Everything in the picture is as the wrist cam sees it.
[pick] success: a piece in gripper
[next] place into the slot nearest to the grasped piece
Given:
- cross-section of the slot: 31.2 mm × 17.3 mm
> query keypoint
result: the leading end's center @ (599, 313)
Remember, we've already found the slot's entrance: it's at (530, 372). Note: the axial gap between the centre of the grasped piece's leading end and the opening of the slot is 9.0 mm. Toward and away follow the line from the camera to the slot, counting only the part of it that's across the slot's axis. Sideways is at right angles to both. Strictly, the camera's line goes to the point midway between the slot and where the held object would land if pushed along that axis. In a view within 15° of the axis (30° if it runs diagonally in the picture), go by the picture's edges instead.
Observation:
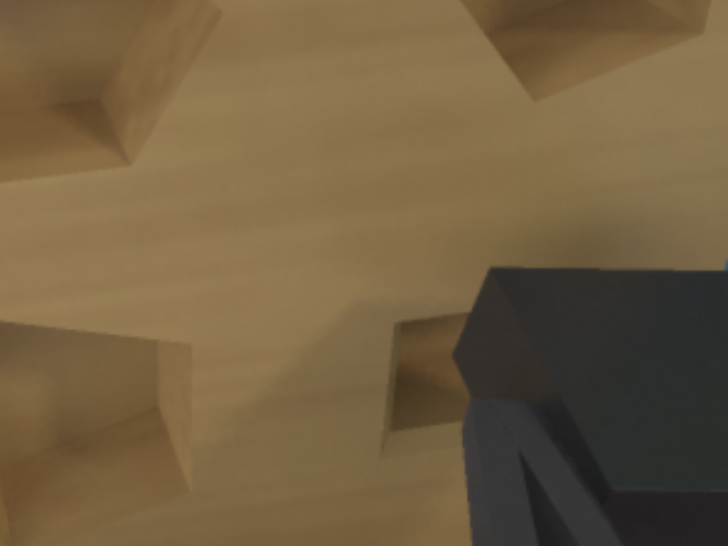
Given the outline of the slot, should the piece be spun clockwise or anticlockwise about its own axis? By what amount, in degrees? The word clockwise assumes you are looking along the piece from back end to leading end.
6° anticlockwise

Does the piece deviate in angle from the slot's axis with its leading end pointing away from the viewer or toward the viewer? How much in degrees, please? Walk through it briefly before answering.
If it were straight, the piece would be seen about 52° from end-on
It's seen about 56° from end-on
Its back end leans 56 - 52 = 4° away from the viewer, so its leading end points toward the viewer
Final answer: 4° toward

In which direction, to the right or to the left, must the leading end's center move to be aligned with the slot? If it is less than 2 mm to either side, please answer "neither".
left

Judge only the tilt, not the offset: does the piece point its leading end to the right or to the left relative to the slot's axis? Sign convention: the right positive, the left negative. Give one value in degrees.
+11

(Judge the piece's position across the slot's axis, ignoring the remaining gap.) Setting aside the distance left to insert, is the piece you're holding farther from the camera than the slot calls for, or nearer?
Nearer

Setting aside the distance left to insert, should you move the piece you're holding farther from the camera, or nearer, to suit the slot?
Farther

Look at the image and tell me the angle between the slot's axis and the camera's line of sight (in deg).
53

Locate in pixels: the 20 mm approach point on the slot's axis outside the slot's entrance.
(643, 511)

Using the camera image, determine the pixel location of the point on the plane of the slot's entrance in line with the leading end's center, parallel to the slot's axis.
(548, 260)

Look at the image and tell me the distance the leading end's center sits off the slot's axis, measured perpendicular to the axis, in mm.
16.5
